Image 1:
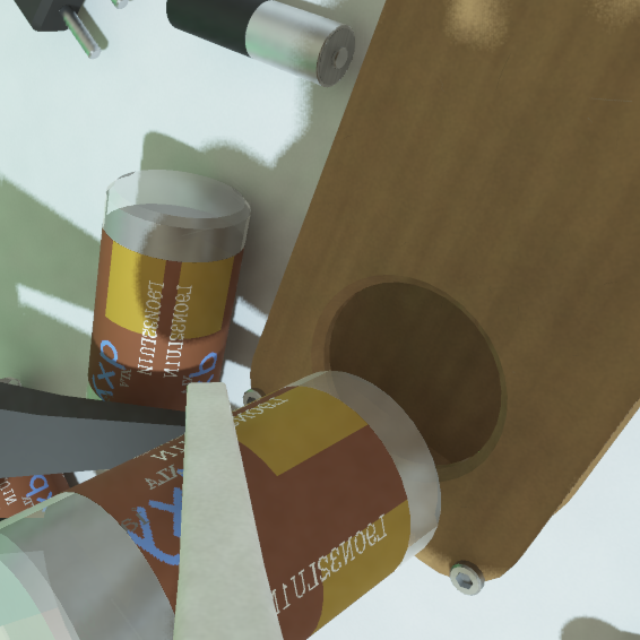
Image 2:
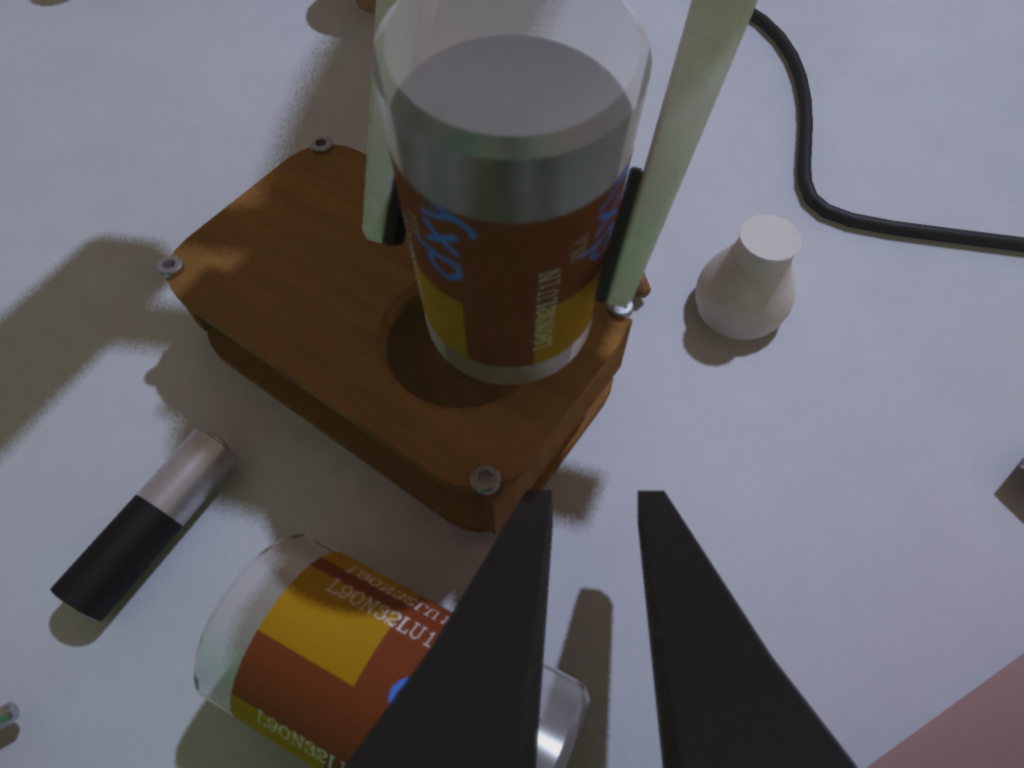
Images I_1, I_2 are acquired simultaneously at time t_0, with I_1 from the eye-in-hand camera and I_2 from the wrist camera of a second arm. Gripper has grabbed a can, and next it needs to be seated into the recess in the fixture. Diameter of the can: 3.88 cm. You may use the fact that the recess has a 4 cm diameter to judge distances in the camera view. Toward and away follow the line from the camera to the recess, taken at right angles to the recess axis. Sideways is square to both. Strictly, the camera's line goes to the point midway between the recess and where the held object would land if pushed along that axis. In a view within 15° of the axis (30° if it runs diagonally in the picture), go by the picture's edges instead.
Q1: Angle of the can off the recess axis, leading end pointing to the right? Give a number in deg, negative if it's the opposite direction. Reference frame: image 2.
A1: -0.3
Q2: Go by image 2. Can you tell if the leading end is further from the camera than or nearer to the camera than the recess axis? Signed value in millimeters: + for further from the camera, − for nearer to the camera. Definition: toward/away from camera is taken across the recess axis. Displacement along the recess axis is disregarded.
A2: -4.0
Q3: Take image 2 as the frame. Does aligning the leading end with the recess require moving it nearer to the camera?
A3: No
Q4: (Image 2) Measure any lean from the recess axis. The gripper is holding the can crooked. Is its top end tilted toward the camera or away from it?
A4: toward
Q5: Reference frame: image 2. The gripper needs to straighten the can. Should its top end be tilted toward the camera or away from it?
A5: away
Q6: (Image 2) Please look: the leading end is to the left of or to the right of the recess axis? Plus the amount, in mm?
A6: 12.0 mm right
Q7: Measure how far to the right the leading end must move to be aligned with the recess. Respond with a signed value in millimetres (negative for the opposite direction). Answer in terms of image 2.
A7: -12.0
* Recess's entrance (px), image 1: [400, 380]
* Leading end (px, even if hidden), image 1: [360, 461]
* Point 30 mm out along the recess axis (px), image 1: [313, 434]
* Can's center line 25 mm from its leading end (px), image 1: [270, 516]
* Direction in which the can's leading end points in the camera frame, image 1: [0.75, -0.26, 0.60]
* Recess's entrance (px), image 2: [461, 336]
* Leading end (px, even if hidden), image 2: [508, 313]
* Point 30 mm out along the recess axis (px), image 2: [452, 258]
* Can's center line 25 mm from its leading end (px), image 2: [509, 251]
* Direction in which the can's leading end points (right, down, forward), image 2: [-0.01, 0.41, 0.91]
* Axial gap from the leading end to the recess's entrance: 13.9 mm
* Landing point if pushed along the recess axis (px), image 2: [509, 345]
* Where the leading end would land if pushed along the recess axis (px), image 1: [396, 435]
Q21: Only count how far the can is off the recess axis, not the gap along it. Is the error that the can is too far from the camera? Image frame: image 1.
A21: Yes
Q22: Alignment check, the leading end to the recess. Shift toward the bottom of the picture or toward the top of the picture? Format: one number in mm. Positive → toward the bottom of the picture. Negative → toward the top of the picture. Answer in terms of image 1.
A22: -8.8
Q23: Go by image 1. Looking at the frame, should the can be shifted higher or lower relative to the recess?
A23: Higher
